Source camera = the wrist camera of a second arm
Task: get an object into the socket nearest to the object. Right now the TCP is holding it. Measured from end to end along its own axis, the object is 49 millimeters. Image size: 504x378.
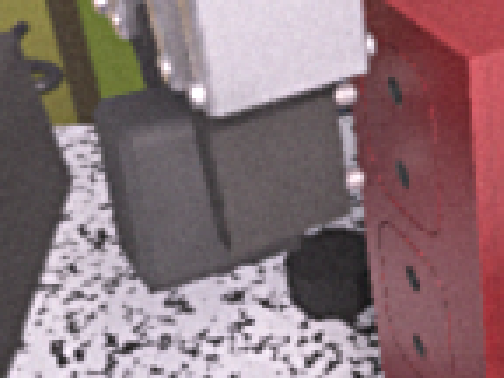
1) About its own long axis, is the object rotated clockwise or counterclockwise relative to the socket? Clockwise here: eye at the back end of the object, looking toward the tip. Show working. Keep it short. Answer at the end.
Across its tip, its midline runs from (351, 82) to (361, 185)
Matched to the socket, that would run from (354, 84) to (359, 183)
So it's rolled about 6° counterclockwise
Answer: Counterclockwise
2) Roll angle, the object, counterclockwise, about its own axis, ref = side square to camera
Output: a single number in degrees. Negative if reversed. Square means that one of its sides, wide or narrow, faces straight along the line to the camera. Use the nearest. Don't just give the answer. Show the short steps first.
Across its tip, its midline runs from (351, 82) to (361, 185)
Square to the camera, that would run from (342, 80) to (371, 189)
So it's rolled about 25° clockwise
Answer: -25
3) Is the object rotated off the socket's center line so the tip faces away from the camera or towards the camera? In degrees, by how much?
2 deg away
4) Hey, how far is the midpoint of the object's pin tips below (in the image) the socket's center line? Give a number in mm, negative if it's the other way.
-2.4
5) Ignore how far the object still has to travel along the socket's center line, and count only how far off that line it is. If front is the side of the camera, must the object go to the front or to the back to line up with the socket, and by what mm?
To the front, 13.3 mm.
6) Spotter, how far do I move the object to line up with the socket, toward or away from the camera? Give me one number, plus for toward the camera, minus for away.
+13.3 mm
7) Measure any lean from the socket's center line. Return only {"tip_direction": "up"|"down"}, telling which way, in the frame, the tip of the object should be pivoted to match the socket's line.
{"tip_direction": "up"}
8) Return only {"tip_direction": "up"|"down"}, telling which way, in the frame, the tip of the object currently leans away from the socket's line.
{"tip_direction": "down"}
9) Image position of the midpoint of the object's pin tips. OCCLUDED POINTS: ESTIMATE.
(356, 134)
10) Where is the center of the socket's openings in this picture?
(399, 133)
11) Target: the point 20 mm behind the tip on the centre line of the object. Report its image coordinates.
(265, 159)
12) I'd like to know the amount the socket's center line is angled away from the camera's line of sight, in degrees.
68
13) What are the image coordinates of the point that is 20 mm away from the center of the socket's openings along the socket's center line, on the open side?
(305, 165)
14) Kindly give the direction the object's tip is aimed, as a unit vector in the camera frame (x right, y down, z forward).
[0.85, -0.24, 0.46]
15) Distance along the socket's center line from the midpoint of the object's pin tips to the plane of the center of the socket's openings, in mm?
3.7 mm
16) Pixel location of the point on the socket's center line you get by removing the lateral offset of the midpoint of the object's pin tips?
(382, 139)
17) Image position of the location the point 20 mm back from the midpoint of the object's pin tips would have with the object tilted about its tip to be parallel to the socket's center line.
(266, 165)
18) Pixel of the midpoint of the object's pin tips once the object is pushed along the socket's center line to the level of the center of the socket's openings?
(372, 129)
